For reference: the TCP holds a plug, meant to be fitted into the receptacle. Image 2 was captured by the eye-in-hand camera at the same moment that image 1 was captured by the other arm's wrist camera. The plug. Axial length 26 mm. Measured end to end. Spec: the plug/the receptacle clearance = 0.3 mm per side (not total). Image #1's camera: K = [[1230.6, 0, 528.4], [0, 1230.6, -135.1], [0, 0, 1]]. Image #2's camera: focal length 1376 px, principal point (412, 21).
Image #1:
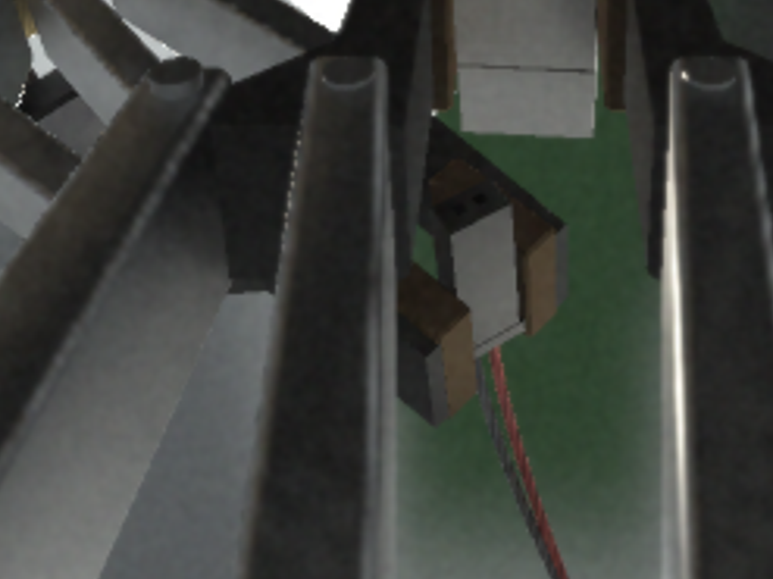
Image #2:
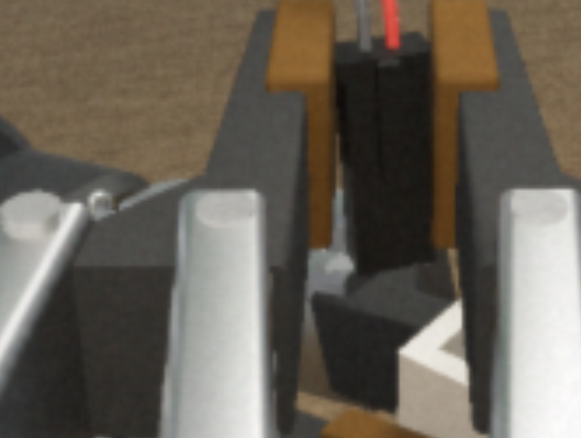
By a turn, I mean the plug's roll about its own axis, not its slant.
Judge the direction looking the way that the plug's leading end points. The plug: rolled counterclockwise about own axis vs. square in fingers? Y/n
Yes
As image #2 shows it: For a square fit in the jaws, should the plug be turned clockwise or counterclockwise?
Clockwise
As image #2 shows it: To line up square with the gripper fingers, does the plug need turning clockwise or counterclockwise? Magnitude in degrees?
14.5° clockwise
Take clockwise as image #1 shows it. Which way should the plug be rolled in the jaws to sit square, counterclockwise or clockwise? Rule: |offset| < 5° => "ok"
Counterclockwise
